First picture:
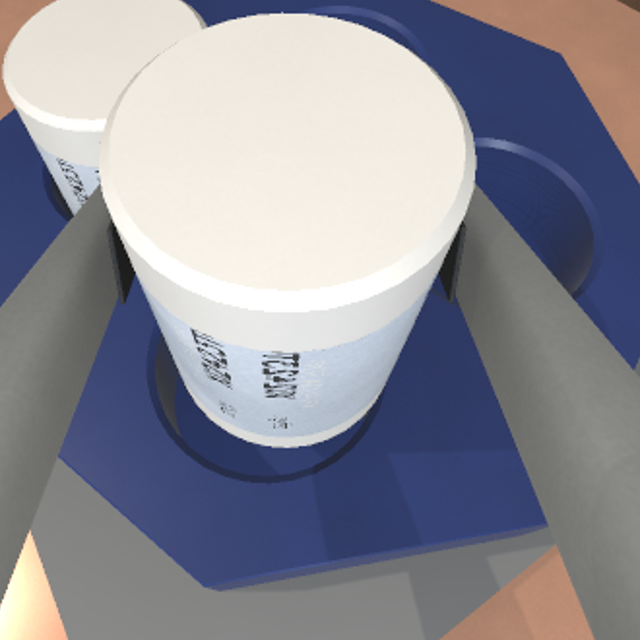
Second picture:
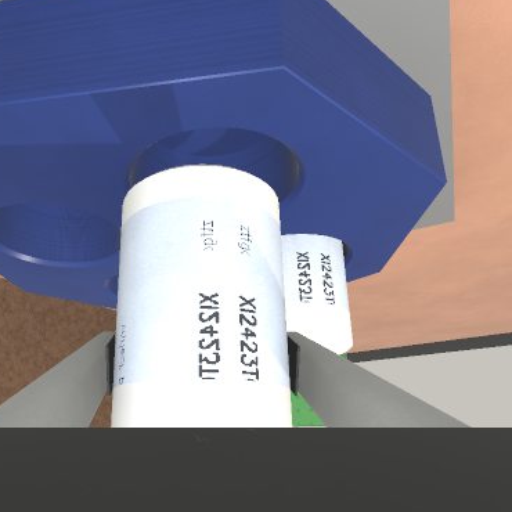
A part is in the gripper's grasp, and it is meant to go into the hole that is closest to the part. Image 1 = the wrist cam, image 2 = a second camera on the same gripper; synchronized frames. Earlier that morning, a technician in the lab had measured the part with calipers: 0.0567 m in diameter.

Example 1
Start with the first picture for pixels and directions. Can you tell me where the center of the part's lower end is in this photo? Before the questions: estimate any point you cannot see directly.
(284, 337)
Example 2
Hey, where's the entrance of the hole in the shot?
(266, 353)
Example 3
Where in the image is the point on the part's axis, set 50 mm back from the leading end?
(285, 243)
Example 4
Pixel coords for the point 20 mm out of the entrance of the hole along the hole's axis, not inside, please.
(264, 325)
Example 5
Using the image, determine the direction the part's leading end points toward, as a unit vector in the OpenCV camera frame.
[0.01, 0.54, 0.84]
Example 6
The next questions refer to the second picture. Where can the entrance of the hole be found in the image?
(213, 188)
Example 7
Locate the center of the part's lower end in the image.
(200, 208)
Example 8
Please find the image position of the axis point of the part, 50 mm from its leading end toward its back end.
(200, 340)
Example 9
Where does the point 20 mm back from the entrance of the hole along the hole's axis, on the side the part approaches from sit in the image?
(214, 238)
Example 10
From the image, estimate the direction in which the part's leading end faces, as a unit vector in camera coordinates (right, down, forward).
[0.01, -0.96, 0.28]
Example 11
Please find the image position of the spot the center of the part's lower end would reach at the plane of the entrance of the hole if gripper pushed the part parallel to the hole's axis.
(199, 191)
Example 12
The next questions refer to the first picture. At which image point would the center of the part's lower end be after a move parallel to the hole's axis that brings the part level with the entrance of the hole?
(284, 346)
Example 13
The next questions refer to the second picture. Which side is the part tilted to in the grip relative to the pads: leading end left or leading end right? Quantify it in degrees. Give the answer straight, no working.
right, 1 degree
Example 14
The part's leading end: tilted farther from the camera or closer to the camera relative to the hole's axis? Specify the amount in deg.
farther, 1 degree
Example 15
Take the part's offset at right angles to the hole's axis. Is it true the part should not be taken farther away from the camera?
Yes
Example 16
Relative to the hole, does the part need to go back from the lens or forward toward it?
Forward toward the lens, 2 mm.
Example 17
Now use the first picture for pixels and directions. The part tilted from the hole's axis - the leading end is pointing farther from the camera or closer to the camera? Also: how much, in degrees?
0 degrees
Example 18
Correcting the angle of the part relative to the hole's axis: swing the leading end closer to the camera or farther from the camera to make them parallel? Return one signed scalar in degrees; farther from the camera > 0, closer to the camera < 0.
0
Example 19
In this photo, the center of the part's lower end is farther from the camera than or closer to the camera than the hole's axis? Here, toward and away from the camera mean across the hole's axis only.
farther
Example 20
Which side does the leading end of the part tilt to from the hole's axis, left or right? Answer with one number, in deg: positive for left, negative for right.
0
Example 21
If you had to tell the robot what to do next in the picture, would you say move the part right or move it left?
I'd say move it left.
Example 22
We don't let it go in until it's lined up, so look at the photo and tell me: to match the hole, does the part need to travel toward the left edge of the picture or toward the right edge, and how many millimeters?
Toward the left edge, 5 mm
